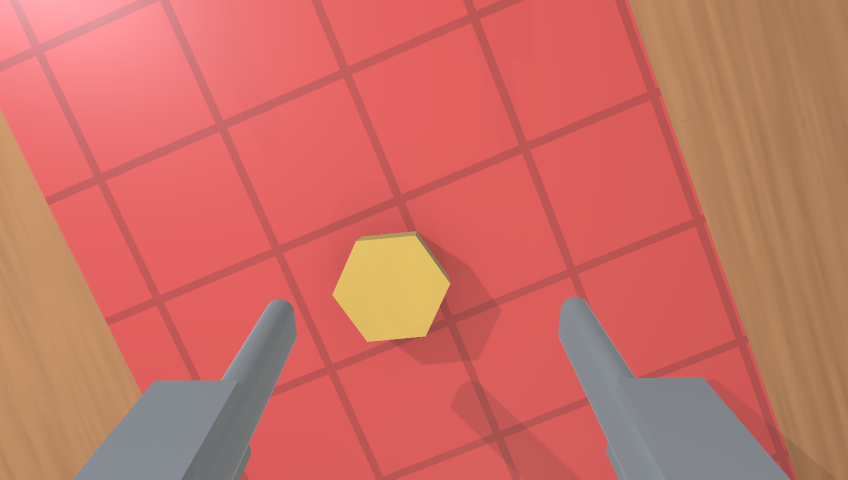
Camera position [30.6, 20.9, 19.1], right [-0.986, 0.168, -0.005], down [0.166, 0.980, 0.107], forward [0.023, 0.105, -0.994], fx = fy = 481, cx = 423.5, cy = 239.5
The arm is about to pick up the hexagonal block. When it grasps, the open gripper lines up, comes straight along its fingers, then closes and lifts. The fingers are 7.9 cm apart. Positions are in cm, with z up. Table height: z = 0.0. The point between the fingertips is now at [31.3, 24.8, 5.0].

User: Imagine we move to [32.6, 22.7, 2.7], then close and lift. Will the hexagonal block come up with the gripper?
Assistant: No.
